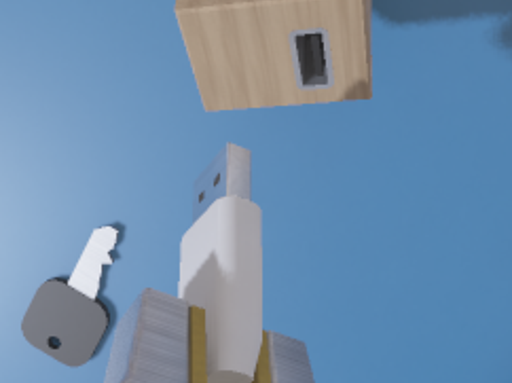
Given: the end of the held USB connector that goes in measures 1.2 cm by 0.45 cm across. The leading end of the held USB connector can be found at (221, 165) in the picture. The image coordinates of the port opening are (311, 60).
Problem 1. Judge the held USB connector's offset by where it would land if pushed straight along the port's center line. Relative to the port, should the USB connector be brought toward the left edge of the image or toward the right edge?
It should be brought toward the right edge.
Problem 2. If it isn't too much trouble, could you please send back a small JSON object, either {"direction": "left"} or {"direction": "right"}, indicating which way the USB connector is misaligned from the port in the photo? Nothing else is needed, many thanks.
{"direction": "left"}
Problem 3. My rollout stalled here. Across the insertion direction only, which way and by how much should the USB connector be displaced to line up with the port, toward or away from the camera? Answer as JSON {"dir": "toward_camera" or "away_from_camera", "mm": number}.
{"dir": "toward_camera", "mm": 4}
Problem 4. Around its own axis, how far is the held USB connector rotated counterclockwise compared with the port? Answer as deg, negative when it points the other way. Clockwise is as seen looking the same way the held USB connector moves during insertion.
-40.9
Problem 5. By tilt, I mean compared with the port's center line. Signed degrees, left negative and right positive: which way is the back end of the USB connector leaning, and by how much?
+3.8°
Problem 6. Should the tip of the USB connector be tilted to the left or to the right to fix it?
The tip should be tilted to the right.
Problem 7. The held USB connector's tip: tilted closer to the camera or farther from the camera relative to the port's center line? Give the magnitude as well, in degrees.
0.7° farther
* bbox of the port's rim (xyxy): [294, 32, 328, 85]
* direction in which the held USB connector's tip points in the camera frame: [0.03, -0.84, 0.53]
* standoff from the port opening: 22 mm
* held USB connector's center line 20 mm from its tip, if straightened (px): (210, 266)
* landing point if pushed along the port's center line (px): (232, 69)
